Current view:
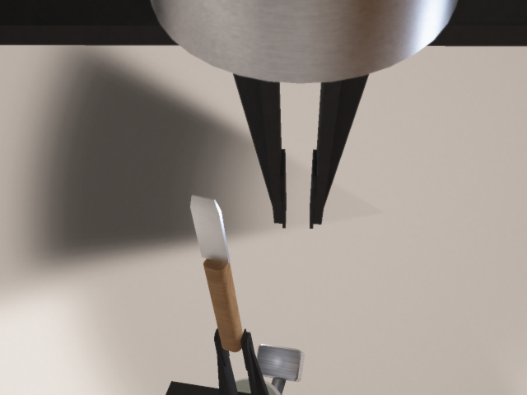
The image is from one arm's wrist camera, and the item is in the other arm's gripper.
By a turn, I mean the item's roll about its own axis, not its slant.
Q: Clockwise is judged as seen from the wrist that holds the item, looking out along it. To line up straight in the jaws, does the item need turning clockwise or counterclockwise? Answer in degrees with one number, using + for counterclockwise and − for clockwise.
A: -11

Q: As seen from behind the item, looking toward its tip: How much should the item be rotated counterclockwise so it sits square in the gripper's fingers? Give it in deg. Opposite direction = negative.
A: -11

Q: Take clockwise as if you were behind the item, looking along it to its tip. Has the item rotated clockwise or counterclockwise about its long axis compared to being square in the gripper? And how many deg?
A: counterclockwise, 11°

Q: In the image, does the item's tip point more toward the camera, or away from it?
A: toward

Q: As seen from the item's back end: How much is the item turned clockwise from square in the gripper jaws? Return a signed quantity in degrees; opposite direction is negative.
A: -11
